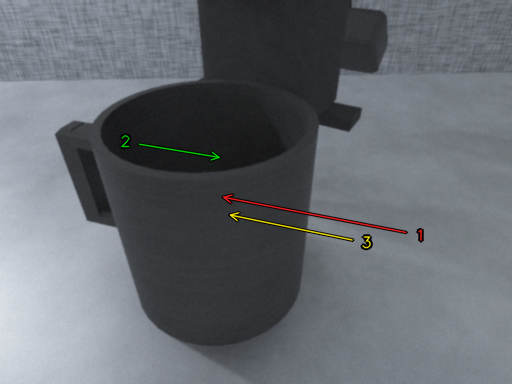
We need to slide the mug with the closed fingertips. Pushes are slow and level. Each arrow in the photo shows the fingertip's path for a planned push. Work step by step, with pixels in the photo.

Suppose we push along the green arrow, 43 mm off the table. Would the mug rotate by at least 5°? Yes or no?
Center of mass: (203, 215)
Path: (138, 144) to (219, 157)
Looking along the push, its line passes 34 mm left of the center of mass.
Pushing on the left turns it clockwise.
Answer: Yes
